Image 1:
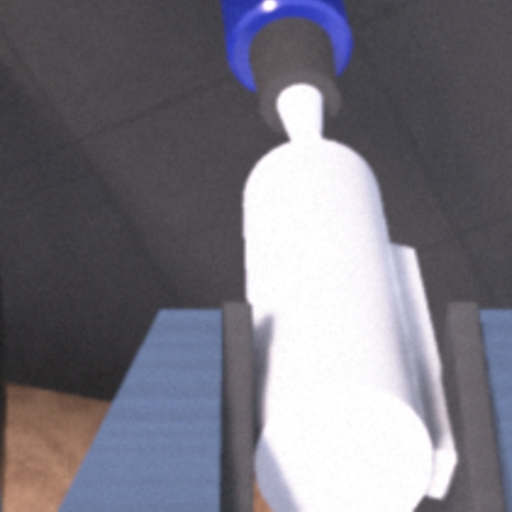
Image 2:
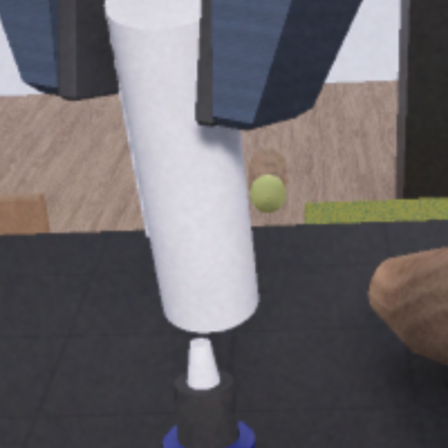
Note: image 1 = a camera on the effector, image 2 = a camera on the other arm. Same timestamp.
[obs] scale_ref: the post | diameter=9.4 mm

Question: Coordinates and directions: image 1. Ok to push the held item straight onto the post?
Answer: No. Tilt the held item's tail end 13° away from the viewer, pivoting on its leading end. Shift the held item 1 mm to the right and 4 mm toward the viewer. Then push it straight on.
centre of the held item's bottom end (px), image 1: [311, 199]
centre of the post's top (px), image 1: [307, 140]
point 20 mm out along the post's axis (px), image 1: [333, 282]
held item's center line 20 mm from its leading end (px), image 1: [324, 309]
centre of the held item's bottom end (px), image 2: [211, 303]
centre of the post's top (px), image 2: [200, 342]
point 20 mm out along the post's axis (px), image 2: [187, 200]
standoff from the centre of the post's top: 4 mm
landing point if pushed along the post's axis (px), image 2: [213, 331]
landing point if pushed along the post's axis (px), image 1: [306, 172]
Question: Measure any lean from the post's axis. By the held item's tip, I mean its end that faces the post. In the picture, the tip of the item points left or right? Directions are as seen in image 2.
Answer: right
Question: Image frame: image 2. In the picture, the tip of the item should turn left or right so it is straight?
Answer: left
